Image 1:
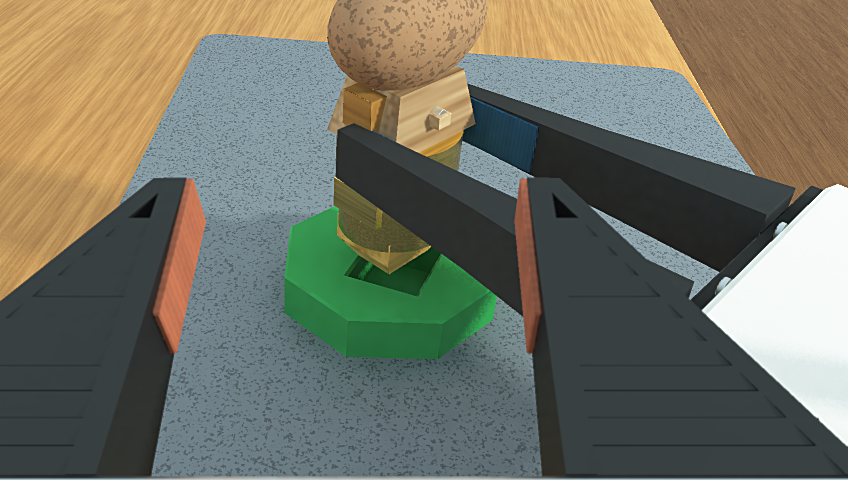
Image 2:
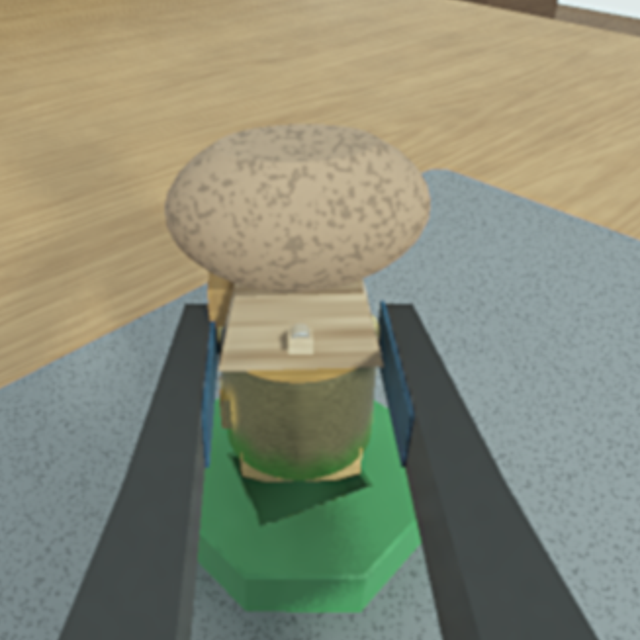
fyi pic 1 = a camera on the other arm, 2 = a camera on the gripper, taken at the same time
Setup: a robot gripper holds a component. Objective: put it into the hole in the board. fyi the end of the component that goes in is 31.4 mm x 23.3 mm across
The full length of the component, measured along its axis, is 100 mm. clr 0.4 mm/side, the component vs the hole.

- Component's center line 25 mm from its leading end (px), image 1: (397, 192)
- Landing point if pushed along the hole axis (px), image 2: (298, 461)
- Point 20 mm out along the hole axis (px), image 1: (403, 209)
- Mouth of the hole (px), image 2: (298, 469)
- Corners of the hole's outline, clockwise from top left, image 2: (231, 455), (328, 423), (368, 484), (262, 523)

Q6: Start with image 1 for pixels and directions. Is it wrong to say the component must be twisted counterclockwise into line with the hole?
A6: No
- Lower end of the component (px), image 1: (393, 252)
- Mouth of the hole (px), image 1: (398, 258)

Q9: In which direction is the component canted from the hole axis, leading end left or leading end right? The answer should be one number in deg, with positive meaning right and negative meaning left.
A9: +0.7

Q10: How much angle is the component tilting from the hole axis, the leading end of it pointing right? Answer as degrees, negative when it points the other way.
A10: +0.7
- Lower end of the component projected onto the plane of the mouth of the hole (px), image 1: (392, 254)
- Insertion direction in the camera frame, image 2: [0.00, 0.84, 0.54]
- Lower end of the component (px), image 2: (299, 459)
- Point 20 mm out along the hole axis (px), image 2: (300, 420)

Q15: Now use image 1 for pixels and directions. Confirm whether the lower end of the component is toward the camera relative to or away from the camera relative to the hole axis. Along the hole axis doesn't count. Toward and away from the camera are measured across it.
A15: Away

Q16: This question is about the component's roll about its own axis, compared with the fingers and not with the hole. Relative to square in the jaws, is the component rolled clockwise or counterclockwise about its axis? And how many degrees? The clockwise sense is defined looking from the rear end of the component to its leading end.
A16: 0.0°
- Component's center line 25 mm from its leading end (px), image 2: (298, 398)

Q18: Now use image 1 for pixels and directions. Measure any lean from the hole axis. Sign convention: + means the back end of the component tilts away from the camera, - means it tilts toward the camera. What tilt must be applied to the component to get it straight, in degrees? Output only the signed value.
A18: +2.4
